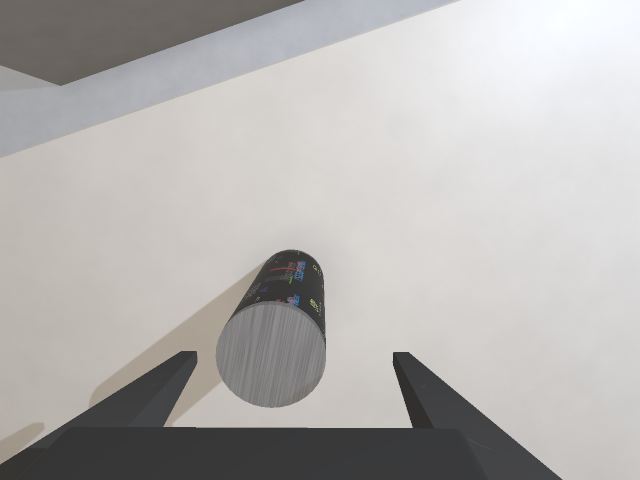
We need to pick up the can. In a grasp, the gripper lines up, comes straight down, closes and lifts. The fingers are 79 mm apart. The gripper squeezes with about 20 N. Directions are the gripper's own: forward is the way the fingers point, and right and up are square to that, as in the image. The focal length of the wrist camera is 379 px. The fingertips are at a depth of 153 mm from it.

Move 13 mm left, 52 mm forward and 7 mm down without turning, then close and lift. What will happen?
It's held firmly, and lifts cleanly.

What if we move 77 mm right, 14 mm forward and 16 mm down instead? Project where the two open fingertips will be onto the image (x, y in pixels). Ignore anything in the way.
[381, 374] and [557, 375]

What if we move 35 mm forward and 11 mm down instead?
[220, 344] and [378, 344]

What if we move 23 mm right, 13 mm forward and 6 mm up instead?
[259, 329] and [440, 330]

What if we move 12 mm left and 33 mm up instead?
[161, 276] and [364, 277]

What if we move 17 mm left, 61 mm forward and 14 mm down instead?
[202, 328] and [341, 329]

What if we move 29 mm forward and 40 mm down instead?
[220, 403] and [378, 403]
